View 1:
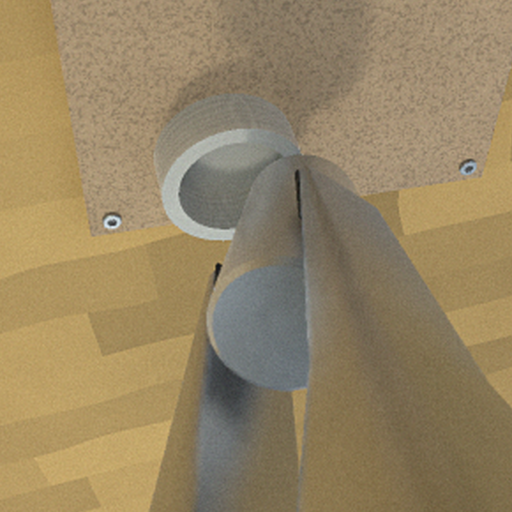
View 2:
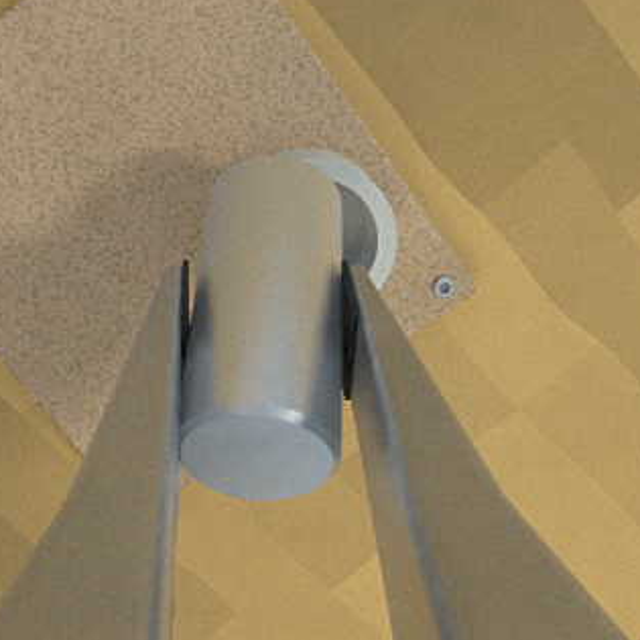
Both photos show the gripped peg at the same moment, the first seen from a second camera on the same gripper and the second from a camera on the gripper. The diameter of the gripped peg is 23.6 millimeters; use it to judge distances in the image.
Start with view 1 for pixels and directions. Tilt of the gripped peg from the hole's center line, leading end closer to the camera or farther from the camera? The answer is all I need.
farther
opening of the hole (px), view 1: (235, 187)
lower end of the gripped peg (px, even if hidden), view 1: (303, 205)
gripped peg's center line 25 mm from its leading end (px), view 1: (294, 253)
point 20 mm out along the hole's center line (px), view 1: (256, 253)
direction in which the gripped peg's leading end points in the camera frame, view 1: [0.13, -0.34, 0.93]
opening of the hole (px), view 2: (312, 243)
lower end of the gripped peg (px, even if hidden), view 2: (275, 202)
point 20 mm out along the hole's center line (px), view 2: (326, 274)
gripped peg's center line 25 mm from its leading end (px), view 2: (267, 308)
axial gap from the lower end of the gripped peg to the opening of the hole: 0.91 cm
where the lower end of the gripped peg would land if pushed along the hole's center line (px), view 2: (270, 191)
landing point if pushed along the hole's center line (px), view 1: (292, 177)
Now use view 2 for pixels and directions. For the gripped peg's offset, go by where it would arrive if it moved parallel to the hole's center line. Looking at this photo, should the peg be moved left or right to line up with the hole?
It should be moved right.
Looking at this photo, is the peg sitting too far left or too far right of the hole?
It's sitting too far left.
